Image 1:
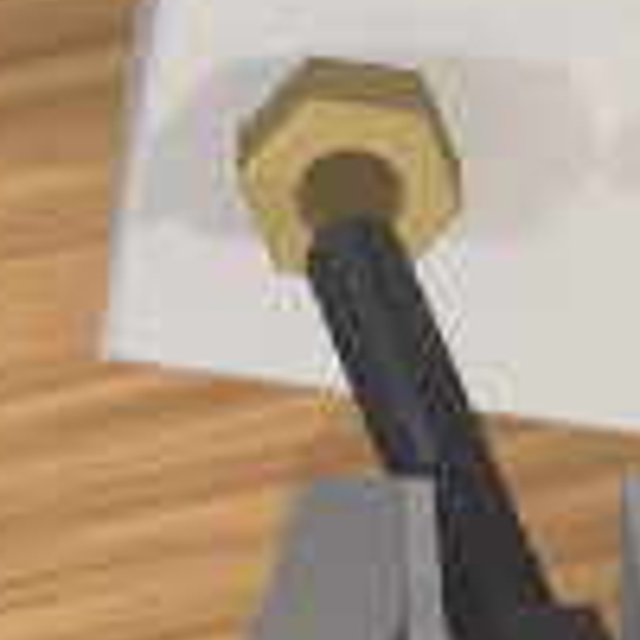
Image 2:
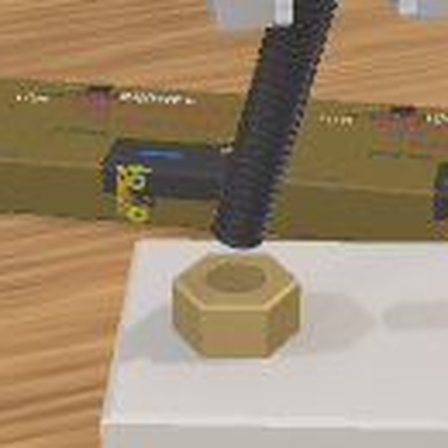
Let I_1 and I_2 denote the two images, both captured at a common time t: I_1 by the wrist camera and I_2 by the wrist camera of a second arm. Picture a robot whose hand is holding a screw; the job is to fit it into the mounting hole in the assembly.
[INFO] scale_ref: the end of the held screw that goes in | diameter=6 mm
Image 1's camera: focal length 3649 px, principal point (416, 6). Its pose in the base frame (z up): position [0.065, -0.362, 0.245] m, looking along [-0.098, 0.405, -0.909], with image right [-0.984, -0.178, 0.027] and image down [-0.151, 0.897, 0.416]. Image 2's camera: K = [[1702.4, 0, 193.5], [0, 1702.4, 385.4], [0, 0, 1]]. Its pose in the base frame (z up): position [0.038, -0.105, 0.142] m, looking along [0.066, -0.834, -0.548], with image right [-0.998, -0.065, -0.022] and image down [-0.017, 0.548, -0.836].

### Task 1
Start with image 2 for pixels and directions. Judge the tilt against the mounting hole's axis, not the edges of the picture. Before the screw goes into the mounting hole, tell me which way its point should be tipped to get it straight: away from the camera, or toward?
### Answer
Toward
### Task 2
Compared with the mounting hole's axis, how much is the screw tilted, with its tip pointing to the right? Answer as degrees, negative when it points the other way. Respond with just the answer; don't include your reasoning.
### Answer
-14
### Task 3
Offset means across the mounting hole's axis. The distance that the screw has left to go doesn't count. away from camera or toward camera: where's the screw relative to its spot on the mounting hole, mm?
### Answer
toward camera, 1 mm
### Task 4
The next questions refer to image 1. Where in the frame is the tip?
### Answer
(351, 251)
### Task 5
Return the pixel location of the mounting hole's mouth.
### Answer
(350, 197)
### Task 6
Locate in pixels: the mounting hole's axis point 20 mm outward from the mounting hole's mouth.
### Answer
(354, 364)
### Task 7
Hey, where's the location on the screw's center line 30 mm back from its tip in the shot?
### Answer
(490, 589)
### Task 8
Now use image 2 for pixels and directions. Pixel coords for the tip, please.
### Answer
(236, 234)
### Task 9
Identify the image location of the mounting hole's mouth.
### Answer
(235, 278)
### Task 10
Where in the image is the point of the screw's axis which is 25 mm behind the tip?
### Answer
(298, 24)
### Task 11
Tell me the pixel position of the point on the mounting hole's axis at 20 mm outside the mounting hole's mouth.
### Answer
(234, 104)
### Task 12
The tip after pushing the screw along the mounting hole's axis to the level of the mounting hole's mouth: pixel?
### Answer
(236, 281)
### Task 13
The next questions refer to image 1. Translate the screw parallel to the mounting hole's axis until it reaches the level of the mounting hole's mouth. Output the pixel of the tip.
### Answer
(350, 207)
